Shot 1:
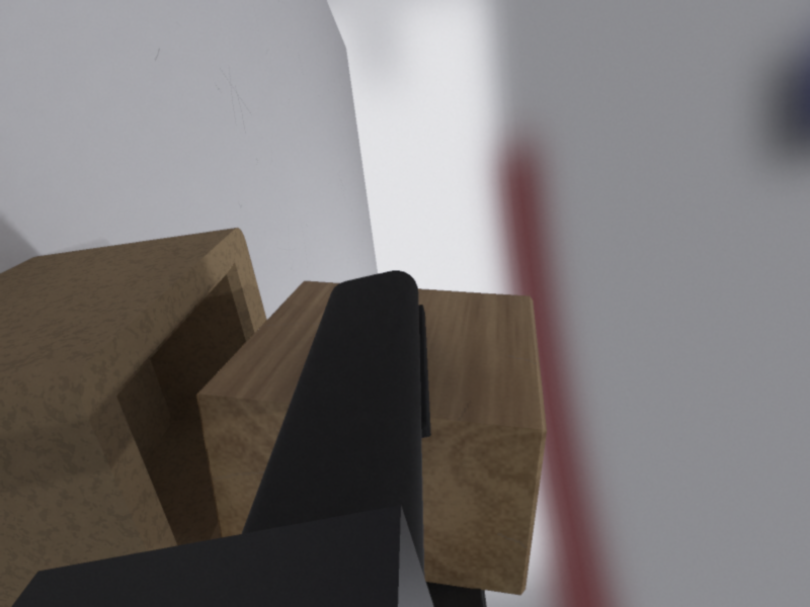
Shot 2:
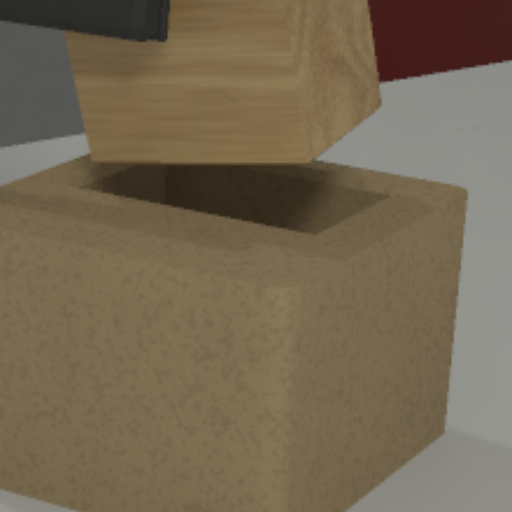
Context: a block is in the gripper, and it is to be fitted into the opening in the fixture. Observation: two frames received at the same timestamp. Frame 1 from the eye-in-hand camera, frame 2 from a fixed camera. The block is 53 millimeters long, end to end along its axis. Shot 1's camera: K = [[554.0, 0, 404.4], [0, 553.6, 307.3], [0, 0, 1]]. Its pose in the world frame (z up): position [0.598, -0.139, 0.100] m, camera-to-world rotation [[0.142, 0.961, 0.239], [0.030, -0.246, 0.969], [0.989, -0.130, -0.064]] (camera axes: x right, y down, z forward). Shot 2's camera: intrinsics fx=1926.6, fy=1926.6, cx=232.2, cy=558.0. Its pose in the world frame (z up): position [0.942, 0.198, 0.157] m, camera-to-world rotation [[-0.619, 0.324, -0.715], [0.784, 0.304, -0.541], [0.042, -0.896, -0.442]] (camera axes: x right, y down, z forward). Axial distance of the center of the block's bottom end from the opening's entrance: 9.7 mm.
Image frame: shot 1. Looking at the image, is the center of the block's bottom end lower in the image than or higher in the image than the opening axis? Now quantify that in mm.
Higher, 0.4 mm
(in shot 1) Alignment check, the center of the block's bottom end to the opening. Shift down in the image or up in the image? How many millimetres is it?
Down, 0.4 mm
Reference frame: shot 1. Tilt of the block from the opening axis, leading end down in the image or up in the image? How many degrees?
Up, 12°
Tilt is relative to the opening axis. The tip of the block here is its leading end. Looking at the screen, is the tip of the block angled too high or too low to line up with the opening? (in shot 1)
Too high
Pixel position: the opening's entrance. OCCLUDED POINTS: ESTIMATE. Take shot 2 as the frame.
(233, 184)
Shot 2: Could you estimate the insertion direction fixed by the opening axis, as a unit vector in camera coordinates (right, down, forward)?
[-0.04, 0.90, 0.44]
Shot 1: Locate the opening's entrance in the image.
(220, 404)
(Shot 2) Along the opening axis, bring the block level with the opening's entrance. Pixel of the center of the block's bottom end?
(235, 184)
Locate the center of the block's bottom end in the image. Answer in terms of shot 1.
(266, 397)
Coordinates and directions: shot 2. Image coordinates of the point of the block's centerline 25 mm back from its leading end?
(215, 12)
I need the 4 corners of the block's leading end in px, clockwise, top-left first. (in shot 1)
(300, 284), (308, 398), (222, 544), (196, 394)
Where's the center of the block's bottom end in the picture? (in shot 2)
(237, 136)
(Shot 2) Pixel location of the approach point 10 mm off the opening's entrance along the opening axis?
(235, 135)
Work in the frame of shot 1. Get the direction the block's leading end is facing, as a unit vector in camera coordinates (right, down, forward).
[-0.99, -0.07, 0.15]
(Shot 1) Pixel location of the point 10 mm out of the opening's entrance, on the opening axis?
(268, 398)
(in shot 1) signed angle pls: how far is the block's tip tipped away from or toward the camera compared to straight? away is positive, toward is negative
+4°
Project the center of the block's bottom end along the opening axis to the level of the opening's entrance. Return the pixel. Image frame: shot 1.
(220, 402)
